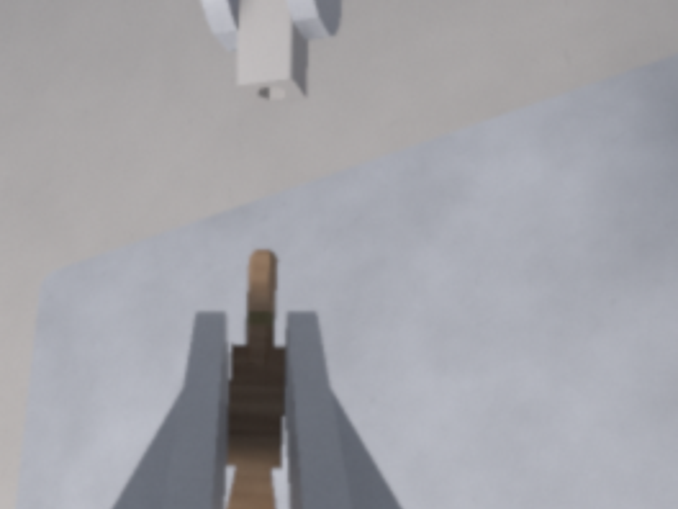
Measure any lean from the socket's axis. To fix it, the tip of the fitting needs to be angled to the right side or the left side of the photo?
It needs to be angled to the left side.

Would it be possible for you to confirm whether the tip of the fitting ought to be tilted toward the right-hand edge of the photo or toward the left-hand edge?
It ought to be tilted toward the left-hand edge.

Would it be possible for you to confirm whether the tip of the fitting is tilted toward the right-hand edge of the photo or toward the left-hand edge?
It is tilted toward the right-hand edge.

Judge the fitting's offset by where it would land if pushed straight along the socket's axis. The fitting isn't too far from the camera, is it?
No, it isn't.

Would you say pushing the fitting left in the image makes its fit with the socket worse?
Yes
